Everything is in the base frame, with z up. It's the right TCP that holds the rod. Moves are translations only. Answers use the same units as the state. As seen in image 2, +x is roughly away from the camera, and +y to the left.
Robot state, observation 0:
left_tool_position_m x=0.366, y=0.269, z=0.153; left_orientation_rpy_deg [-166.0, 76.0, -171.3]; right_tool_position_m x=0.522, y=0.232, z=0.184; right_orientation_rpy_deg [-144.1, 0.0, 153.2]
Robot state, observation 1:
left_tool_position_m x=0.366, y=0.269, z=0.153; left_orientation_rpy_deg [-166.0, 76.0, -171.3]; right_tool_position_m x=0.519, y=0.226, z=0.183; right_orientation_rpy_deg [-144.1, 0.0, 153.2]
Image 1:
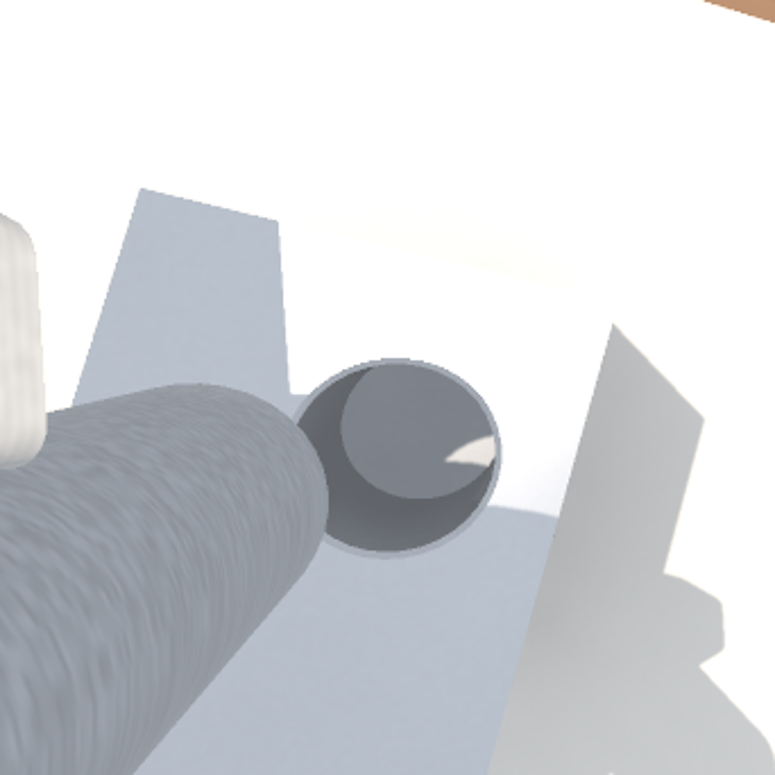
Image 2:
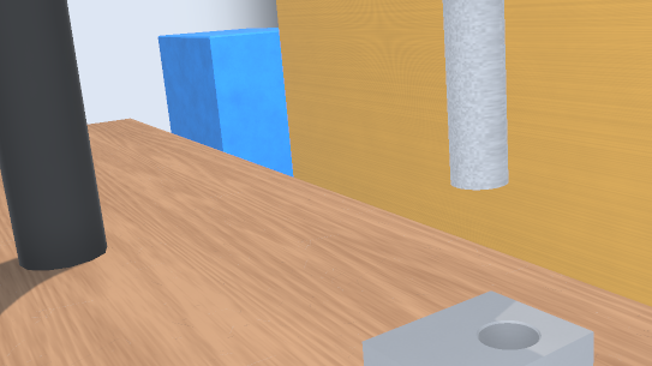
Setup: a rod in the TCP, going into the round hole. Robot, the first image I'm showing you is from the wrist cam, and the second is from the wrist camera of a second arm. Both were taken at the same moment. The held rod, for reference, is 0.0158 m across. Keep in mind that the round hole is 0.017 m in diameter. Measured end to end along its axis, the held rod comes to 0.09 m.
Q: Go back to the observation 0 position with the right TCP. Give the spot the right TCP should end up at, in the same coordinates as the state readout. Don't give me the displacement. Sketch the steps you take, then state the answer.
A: Now at x=0.519, y=0.226, z=0.183
Move by x=0.003, y=0.006, z=0.001
x: 0.519 + 0.003 = 0.522
y: 0.226 + 0.006 = 0.232
z: 0.183 + 0.001 = 0.184
Answer: x=0.522, y=0.232, z=0.184

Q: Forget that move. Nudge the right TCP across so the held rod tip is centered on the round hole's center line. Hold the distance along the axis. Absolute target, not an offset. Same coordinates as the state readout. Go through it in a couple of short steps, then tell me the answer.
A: Now at x=0.519, y=0.226, z=0.183
Move by x=-0.005, y=-0.007, z=0.000
x: 0.519 - 0.005 = 0.514
y: 0.226 - 0.007 = 0.219
z: 0.183 + 0.000 = 0.183
Answer: x=0.514, y=0.219, z=0.183

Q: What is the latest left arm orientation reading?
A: [-166.0, 76.0, -171.3]

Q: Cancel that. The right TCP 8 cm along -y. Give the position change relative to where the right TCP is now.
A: x=0.000, y=-0.080, z=0.000
